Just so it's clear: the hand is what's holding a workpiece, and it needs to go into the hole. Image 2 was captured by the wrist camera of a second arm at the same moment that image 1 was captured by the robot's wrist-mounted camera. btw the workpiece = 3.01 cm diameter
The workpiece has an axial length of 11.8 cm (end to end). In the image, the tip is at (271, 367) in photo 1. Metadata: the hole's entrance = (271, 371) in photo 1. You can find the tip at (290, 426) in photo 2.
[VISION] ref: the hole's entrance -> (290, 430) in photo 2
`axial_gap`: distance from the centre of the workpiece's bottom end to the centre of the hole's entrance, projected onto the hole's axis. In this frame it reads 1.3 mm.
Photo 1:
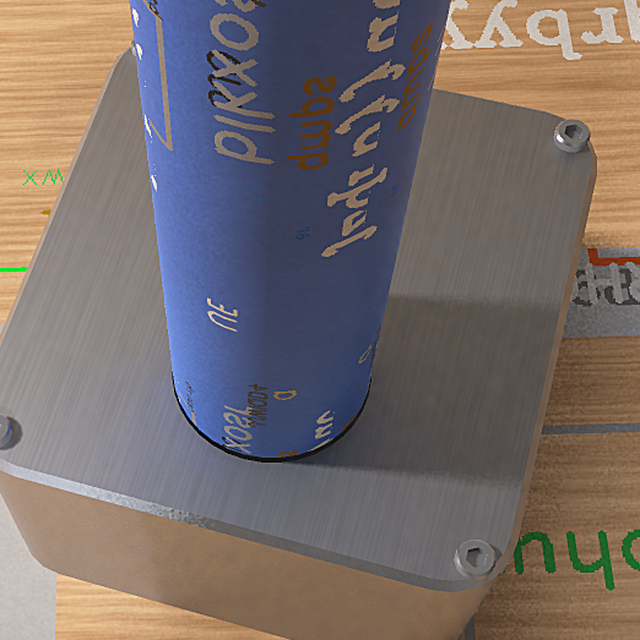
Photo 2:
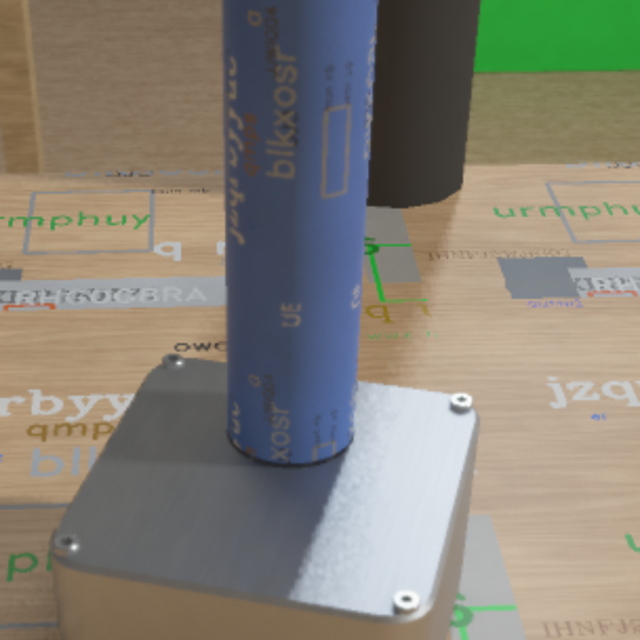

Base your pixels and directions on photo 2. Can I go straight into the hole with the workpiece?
Yes. It's lined up and straight, so guide it straight in.
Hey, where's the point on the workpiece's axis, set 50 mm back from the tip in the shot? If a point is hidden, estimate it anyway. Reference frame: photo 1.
(280, 162)
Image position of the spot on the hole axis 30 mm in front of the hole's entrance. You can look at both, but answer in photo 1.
(276, 265)
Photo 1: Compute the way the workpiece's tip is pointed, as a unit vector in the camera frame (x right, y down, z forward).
[0.04, 0.38, 0.92]
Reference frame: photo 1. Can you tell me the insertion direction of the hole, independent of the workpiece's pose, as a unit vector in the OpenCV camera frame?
[0.04, 0.38, 0.92]
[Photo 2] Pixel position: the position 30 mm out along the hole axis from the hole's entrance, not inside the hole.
(292, 320)
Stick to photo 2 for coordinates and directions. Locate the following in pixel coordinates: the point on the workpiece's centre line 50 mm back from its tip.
(294, 233)
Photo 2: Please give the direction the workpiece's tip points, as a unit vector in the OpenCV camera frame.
[-0.01, 0.76, 0.64]
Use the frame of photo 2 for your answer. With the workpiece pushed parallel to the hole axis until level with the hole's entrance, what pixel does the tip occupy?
(290, 430)
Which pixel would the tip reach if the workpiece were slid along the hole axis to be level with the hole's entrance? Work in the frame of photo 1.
(271, 371)
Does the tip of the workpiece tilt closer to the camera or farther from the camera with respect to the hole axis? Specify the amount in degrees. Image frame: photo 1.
0°
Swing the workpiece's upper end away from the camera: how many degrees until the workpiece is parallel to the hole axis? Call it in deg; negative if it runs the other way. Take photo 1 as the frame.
0
